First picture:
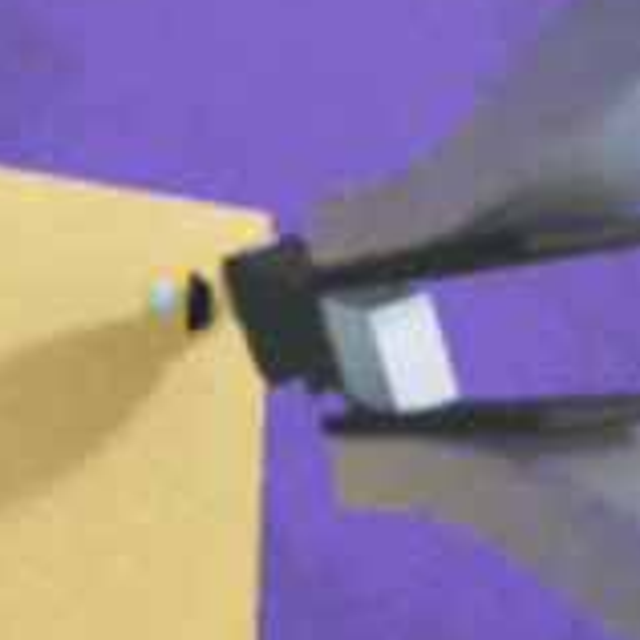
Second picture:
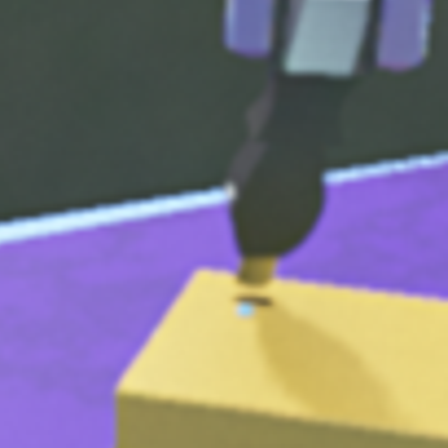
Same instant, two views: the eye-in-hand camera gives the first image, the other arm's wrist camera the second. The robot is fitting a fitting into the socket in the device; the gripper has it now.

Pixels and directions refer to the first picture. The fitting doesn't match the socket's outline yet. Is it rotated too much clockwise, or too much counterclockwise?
It's rotated too much counterclockwise.

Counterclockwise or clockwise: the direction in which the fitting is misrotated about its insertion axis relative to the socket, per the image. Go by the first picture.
counterclockwise

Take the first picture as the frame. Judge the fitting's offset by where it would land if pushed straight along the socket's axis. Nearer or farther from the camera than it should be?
farther

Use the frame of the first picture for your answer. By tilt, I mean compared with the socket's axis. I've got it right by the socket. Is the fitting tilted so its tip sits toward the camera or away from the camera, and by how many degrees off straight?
Tip away from the camera, 20°

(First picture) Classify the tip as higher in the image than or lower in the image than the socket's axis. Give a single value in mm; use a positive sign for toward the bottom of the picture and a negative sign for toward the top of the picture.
-0.2

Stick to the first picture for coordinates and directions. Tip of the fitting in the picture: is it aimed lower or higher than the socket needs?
higher

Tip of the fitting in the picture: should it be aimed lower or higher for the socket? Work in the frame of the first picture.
lower
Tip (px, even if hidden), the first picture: (232, 292)
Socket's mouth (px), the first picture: (200, 303)
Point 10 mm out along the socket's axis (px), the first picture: (260, 287)
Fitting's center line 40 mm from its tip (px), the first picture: (373, 340)
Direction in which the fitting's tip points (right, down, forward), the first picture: [-0.22, -0.13, 0.97]
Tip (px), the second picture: (250, 283)
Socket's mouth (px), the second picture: (253, 299)
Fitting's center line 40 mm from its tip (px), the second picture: (319, 42)
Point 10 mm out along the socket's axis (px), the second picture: (255, 228)
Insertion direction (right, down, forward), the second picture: [-0.01, 0.91, 0.40]
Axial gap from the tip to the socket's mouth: 1.0 mm
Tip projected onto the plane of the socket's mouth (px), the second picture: (250, 290)
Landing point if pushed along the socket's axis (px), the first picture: (226, 294)
